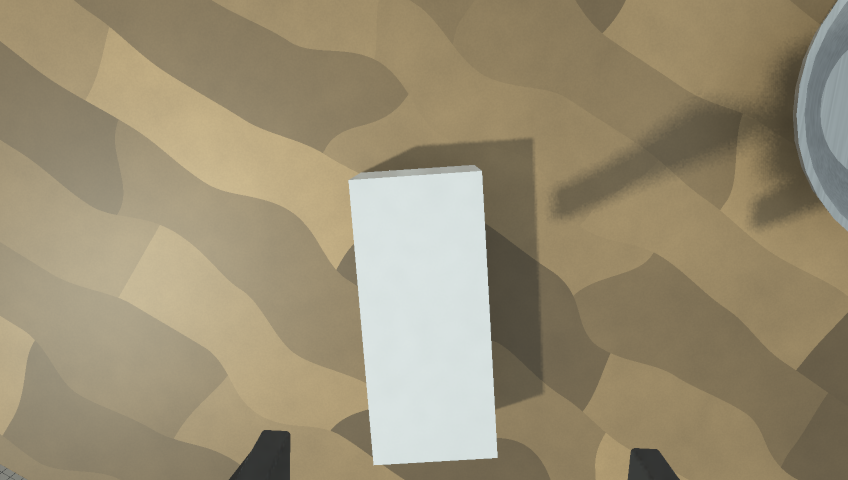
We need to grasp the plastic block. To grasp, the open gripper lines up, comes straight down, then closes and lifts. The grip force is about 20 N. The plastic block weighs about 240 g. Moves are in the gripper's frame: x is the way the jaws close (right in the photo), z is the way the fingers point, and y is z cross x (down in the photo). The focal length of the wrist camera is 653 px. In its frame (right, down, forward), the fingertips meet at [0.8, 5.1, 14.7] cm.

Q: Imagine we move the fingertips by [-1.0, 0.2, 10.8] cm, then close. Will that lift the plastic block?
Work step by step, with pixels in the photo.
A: Open fingertips: [324, 323] and [519, 332]
Their height above the table: 4.8 cm
Way in: clear.
Between the pads: nothing. They close 0.4 cm short of it.
Answer: No

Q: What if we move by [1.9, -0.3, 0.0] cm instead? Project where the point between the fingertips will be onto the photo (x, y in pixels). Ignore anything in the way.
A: [543, 458]

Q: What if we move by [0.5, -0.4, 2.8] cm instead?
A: [473, 400]

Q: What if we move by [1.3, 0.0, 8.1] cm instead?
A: [486, 349]

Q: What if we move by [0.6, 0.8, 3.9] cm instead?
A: [473, 423]

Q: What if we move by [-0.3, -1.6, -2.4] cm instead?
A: [455, 448]

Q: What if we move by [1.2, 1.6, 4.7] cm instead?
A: [488, 438]
